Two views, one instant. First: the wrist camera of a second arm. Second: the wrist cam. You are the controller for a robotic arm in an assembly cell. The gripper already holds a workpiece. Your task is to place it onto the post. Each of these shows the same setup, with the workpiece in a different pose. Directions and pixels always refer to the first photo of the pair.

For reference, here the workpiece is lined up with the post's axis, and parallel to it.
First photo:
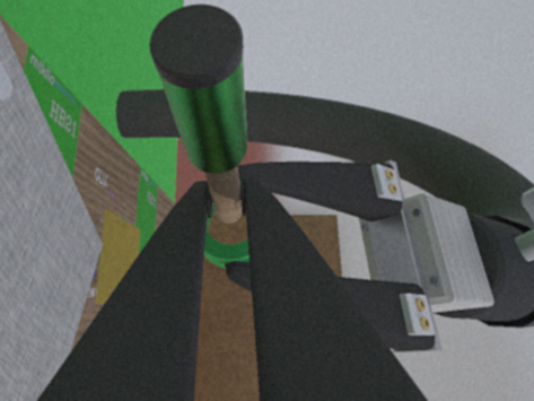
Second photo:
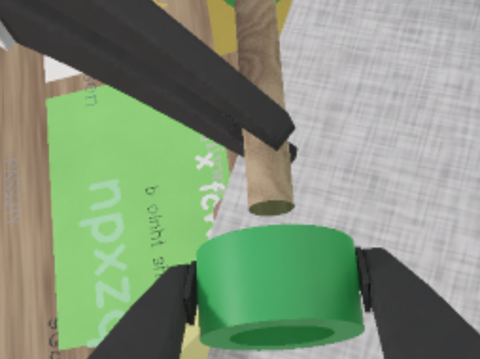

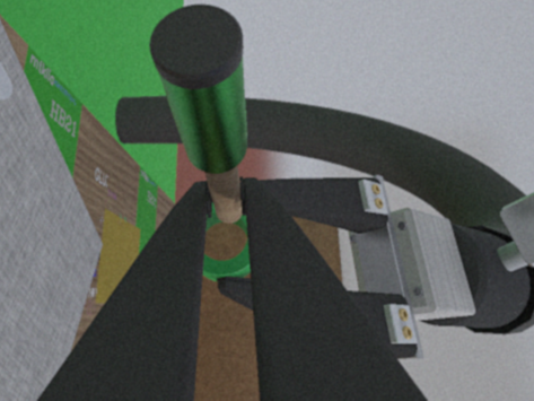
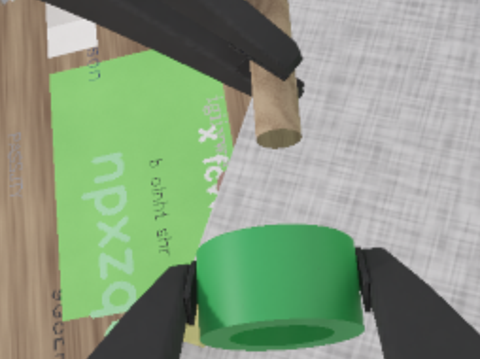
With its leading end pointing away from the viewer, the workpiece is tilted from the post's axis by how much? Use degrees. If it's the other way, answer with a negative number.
0
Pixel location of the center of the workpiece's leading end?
(222, 234)
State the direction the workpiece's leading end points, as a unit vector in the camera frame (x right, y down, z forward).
[-0.11, -0.45, -0.89]

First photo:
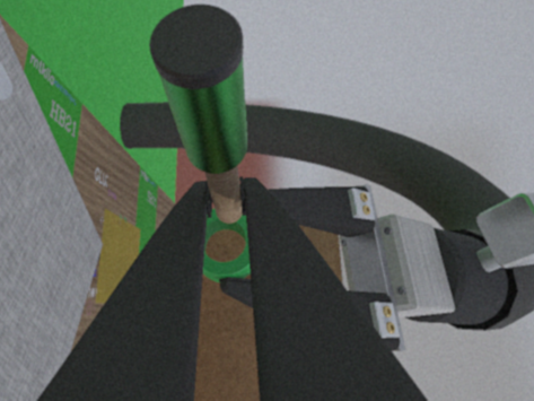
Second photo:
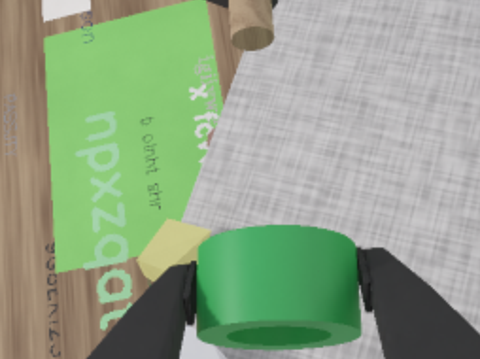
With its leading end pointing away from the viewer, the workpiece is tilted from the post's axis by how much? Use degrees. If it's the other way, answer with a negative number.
3
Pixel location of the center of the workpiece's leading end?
(223, 239)
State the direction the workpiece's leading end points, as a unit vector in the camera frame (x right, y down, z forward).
[-0.11, -0.49, -0.87]
